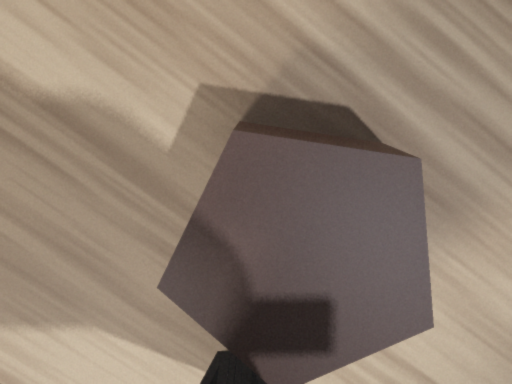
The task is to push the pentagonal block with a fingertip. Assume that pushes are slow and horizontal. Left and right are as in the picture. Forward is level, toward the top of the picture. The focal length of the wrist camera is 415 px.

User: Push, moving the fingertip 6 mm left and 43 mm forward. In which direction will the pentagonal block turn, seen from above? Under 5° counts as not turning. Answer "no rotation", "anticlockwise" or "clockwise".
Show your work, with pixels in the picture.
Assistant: The push goes from (237, 369) to (217, 254).
In the picture, it goes mostly up.
The center of mass is at (298, 243). Projected to the push's height, it's at (295, 231).
The push's line passes left of the center of mass.
Pushing up, left of the center of mass, turns it clockwise.
Answer: clockwise

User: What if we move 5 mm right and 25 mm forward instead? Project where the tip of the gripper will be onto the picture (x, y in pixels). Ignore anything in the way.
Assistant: (252, 305)
